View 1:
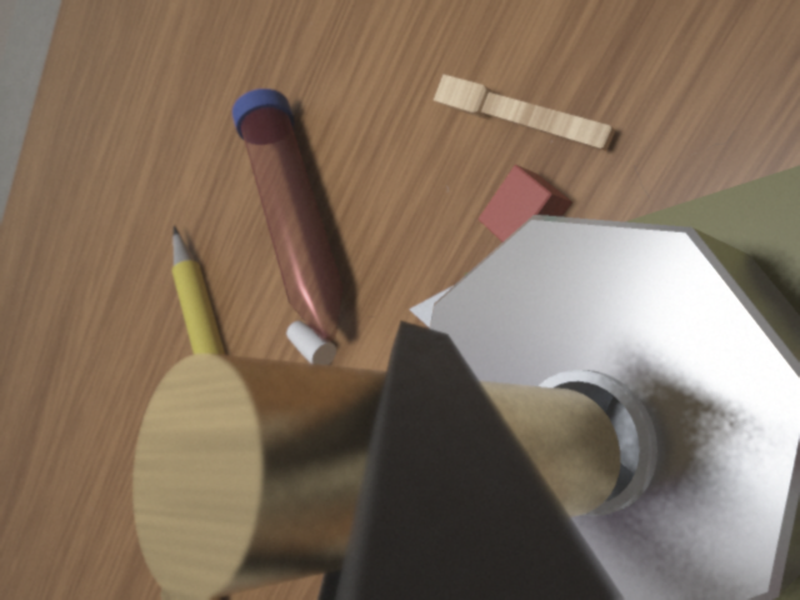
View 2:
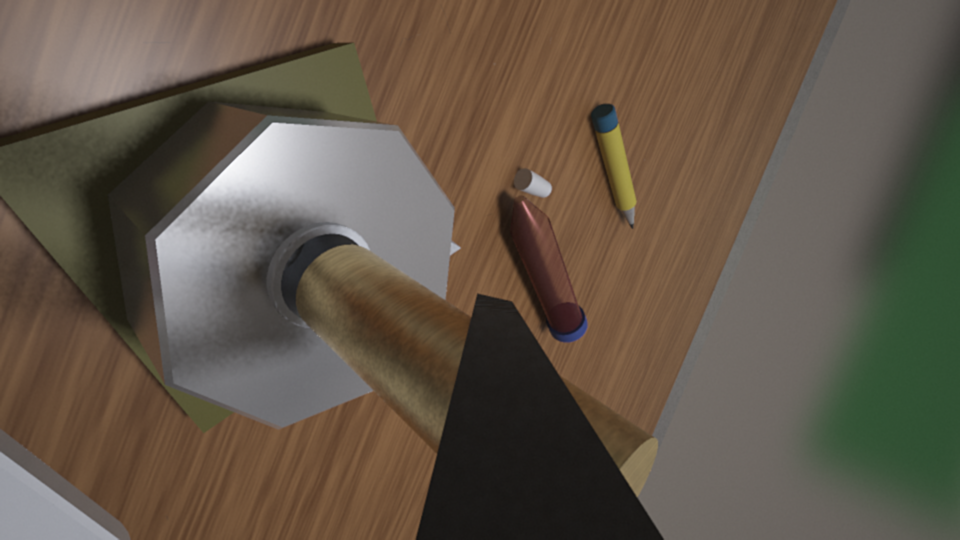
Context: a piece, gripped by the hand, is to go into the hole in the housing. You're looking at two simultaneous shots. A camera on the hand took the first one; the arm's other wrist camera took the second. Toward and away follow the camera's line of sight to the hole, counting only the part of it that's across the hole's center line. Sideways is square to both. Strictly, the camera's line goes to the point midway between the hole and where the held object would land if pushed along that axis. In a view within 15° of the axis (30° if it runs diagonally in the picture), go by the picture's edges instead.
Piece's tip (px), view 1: (560, 451)
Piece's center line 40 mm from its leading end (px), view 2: (438, 366)
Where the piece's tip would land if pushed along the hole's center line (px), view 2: (323, 276)
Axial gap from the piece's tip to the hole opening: 10.3 mm
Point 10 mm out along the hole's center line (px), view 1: (556, 445)
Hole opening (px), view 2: (327, 278)
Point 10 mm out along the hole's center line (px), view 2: (345, 290)
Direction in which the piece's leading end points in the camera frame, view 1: [0.66, 0.16, 0.73]
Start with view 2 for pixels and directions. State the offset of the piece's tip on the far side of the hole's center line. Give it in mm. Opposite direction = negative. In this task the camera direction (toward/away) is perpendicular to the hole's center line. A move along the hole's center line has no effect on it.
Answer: -1.3
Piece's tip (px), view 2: (342, 288)
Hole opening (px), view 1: (579, 441)
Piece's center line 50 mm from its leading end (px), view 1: (395, 460)
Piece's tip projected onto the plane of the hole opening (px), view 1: (583, 446)
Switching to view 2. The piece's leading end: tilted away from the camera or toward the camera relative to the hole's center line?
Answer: Toward
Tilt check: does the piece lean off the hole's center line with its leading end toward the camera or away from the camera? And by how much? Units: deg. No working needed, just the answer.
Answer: Toward, 2°
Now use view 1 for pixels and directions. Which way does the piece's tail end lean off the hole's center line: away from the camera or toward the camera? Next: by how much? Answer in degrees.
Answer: Toward, 3°
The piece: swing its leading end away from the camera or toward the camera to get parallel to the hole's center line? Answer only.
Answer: Toward
